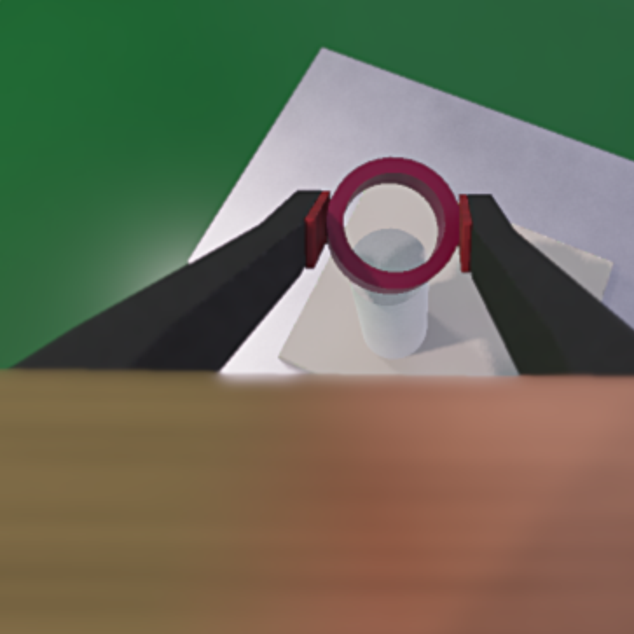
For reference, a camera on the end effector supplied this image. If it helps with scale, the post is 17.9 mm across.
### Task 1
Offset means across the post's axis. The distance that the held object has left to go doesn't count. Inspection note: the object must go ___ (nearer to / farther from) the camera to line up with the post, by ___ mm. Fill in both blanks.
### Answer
Nearer to, 1.3 mm
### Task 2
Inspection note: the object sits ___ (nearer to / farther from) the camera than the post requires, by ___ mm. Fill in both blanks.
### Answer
Farther from, 1.3 mm
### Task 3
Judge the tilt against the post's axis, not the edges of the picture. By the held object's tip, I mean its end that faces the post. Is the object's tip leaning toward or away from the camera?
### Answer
It's leaning away from the camera.
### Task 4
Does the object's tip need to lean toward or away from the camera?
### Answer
It needs to lean toward the camera.
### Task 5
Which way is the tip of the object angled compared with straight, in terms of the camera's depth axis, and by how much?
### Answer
Away from the camera, 12°
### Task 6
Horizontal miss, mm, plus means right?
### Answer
1.1 mm
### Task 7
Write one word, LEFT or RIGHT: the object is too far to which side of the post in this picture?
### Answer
RIGHT
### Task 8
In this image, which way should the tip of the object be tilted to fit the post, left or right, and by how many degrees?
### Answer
Right, 7 degrees
